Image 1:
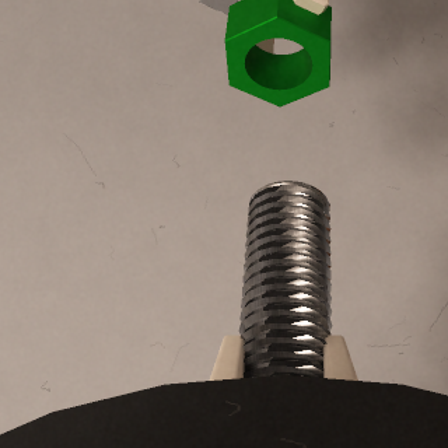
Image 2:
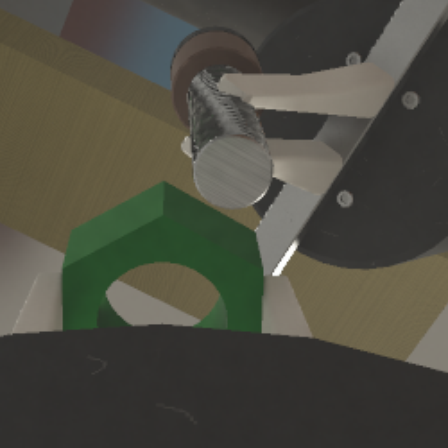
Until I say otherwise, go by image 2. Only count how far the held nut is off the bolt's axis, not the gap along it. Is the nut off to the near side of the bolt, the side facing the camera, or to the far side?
near

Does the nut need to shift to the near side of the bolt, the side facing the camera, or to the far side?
far

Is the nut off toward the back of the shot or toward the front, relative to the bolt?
Toward the front

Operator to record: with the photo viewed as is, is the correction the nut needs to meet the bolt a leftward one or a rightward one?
Rightward
